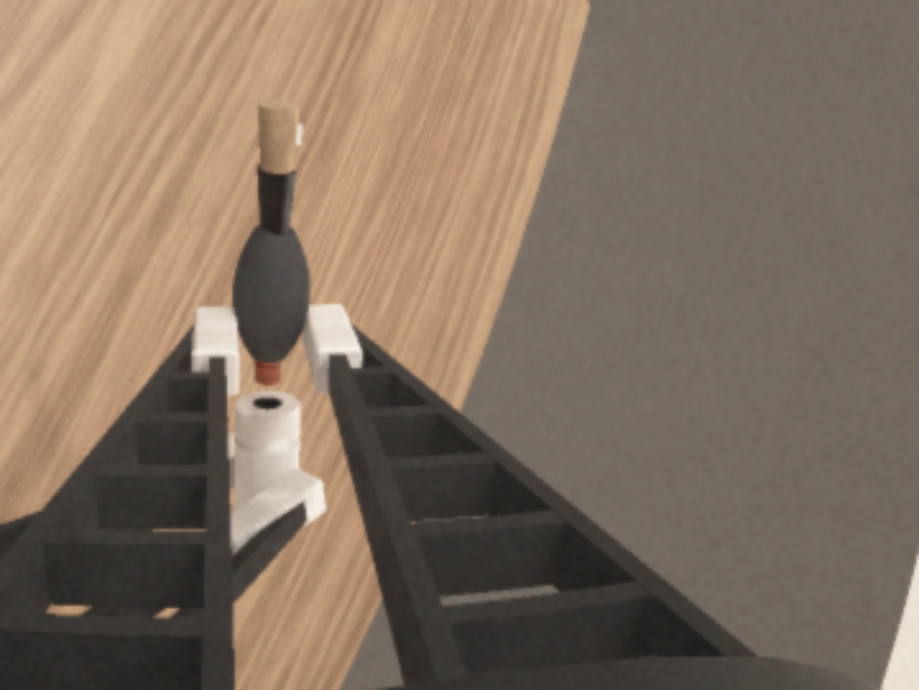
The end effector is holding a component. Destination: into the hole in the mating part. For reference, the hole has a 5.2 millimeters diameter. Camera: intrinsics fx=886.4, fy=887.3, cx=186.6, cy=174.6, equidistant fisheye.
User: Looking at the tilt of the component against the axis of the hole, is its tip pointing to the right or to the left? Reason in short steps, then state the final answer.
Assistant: Tip at (267, 379)
50 mm back along its center line: (278, 116)
If it were straight, that would be at (266, 110)
The difference has a component of 11.3 px to the right
At about 5.87 px/mm, that's 11.3 / 5.87 = 1.9 mm
Its back end leans asin(1.9 / 50) = 2° that way, so its tip points to the left
Answer: Left
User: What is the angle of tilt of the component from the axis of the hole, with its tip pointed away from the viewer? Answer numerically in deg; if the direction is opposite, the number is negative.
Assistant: 6
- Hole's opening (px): (267, 403)
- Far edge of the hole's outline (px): (267, 397)
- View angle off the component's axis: 60°
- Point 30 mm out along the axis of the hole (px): (268, 252)
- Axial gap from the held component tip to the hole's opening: 5.6 mm
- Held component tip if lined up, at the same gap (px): (268, 376)
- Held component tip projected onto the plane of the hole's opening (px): (266, 406)
